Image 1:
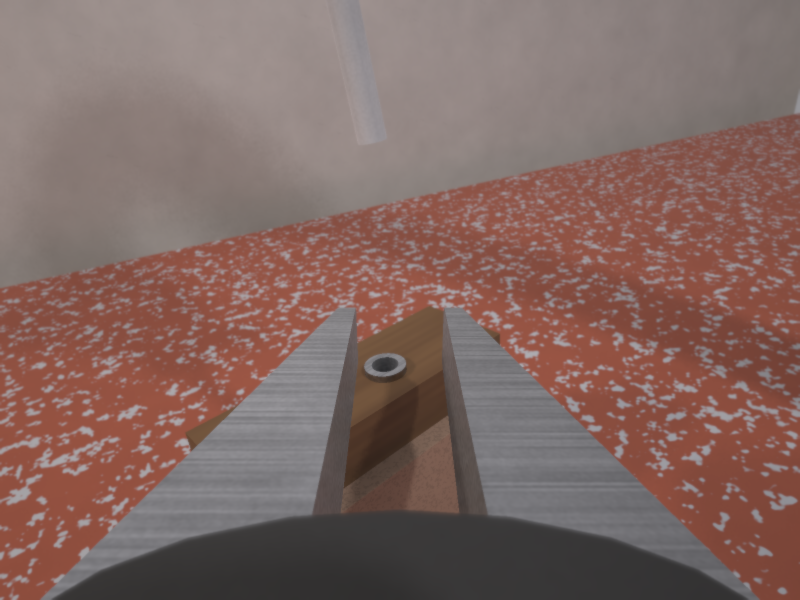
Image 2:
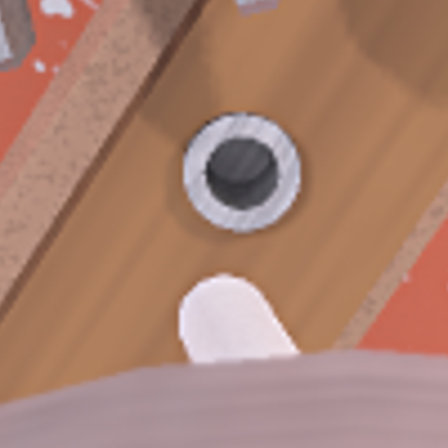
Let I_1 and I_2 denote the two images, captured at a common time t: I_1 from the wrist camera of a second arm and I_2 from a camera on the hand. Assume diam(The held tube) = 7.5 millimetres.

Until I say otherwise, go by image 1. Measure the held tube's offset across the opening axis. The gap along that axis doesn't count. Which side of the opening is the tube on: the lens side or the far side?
the lens side
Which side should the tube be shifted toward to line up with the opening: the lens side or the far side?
the far side
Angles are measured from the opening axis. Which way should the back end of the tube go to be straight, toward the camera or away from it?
Toward the camera, by 2°.
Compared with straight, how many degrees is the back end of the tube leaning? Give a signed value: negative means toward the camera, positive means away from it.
+2°
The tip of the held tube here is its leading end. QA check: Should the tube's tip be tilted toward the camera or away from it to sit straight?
The tip should be tilted 2° away from the camera.
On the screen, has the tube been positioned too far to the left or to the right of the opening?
It has been positioned too far to the right.
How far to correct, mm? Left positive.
3.3 mm
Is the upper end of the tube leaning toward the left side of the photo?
Yes
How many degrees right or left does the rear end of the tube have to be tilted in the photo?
6° right.
